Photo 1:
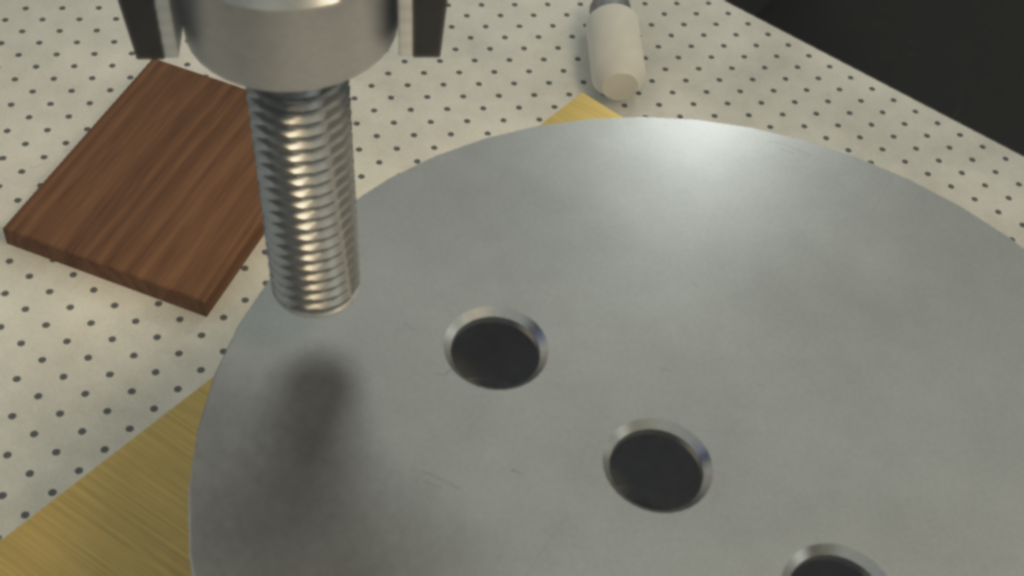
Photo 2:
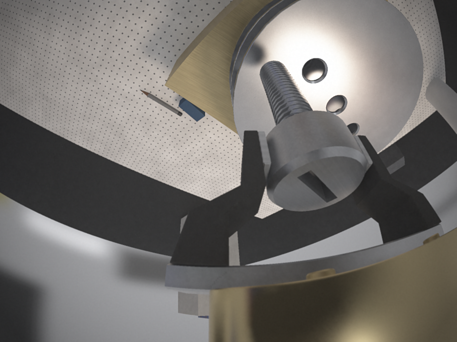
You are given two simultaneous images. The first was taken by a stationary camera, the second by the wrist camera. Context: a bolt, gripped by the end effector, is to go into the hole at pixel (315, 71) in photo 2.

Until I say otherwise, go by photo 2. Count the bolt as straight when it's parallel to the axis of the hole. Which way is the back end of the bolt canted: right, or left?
It's canted left.

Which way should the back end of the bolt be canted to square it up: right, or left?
It should be canted right.

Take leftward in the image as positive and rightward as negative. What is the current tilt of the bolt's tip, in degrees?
-3°

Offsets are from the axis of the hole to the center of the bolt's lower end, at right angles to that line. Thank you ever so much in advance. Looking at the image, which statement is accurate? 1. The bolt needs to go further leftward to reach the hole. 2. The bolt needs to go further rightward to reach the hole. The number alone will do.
2

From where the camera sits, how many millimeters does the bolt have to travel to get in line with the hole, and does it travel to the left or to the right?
41.5 mm, to the right

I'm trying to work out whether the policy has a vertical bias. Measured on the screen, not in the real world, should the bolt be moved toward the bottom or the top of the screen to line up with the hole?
Bottom

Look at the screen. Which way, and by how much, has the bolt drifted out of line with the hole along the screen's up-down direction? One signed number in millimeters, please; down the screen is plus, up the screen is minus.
-2.5 mm
